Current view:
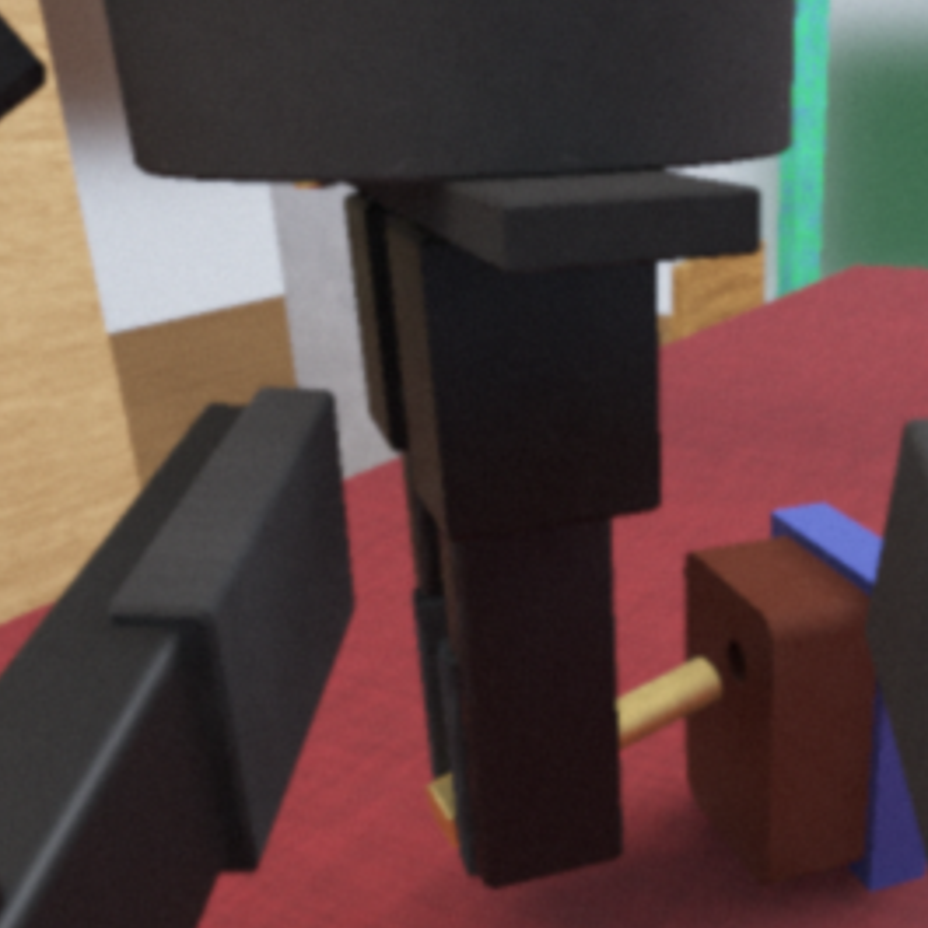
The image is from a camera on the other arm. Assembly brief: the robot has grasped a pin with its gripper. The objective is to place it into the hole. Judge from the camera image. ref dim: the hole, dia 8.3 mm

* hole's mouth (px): (736, 661)
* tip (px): (707, 678)
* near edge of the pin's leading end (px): (717, 676)
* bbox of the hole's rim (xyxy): [727, 638, 746, 683]
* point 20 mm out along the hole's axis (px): (632, 682)
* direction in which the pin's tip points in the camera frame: [0.83, -0.40, 0.38]

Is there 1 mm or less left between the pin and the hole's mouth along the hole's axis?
no
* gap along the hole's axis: 7.3 mm
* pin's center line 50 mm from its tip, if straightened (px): (424, 735)
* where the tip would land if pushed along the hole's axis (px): (745, 670)
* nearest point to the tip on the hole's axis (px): (699, 668)

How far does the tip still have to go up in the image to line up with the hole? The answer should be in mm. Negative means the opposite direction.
1.9

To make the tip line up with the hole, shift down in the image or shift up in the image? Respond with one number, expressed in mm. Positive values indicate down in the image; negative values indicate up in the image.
-1.9

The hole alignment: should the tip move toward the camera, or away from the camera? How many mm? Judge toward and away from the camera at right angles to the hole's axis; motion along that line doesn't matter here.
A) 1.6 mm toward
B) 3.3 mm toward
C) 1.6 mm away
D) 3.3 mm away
D

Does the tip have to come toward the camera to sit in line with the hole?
no
